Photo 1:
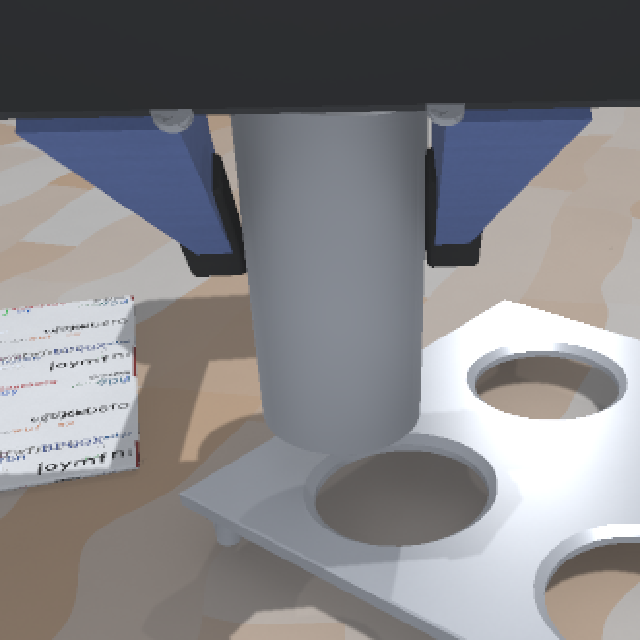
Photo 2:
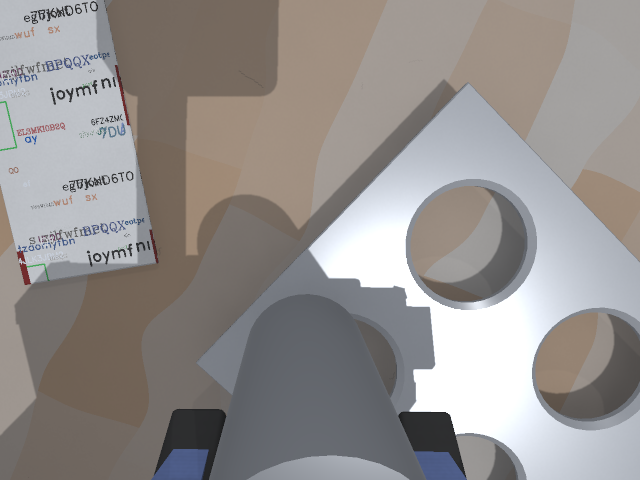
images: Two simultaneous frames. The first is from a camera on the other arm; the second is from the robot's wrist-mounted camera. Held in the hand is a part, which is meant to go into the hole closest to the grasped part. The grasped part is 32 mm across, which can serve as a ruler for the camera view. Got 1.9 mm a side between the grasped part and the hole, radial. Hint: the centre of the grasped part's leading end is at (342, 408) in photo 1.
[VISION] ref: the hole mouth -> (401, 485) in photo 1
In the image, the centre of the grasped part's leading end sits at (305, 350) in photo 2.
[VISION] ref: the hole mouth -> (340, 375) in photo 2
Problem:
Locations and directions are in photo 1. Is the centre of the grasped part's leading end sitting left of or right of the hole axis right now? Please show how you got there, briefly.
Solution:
Tip at (342, 408), hole at (401, 485)
Gap along the axis ≈ 11.6 mm
Pushed straight in, it lands at (347, 455)
Its miss has a component of 51.0 px left
Scale that way ≈ 4.81 px/mm
Offset = 51.0 / 4.81 = 10.6 mm
Answer: Left

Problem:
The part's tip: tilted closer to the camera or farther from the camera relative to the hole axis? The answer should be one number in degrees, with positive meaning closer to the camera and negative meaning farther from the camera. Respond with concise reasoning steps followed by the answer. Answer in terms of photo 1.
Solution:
Tip at (342, 408)
50 mm back along its center line: (332, 161)
If it were straight, that would be at (314, 156)
The difference has a component of 4.8 px closer to the camera
At about 1.7 px/mm, that's 4.8 / 1.7 = 2.8 mm
Its tail end leans asin(2.8 / 50) = 3° that way, so its tip points farther from the camera
Answer: -3

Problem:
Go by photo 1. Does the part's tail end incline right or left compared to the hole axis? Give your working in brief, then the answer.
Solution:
Tip at (342, 408)
50 mm back along its center line: (332, 161)
If it were straight, that would be at (314, 156)
The difference has a component of 17.9 px right
At about 5.93 px/mm, that's 17.9 / 5.93 = 3.0 mm
Its tail end leans asin(3.0 / 50) = 3° that way, so its tip points left
Answer: Right

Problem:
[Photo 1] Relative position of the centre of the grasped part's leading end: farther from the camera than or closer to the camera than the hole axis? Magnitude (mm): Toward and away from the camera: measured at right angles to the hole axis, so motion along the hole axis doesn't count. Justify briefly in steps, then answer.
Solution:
Photo 1: tip at (342, 408), hole at (401, 485)
Photo 2: tip at (305, 350), hole at (340, 375)
Let g be the gap along the axis, d the offset away from photo 1's camera, and s the offset to the right in photo 1
s ≈ -10.6 mm
In photo 1 it looks 16.6 mm out along the axis: 0.82 g + 0.58 d + 0.02 s = 16.6
In photo 2 it looks -7.8 mm out along the axis: 0.42 g - 0.9 d + 0.13 s = -7.8
Solving: g = 11.6 mm, d = 12.6 mm
Answer: 12.6 mm farther
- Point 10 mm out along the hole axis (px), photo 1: (398, 444)
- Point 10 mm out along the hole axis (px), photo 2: (342, 391)
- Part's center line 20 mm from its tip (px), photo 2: (308, 388)
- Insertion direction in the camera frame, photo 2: [-0.01, -0.10, 0.99]
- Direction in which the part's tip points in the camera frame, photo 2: [-0.07, -0.16, 0.99]
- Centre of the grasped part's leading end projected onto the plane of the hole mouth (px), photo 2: (306, 335)
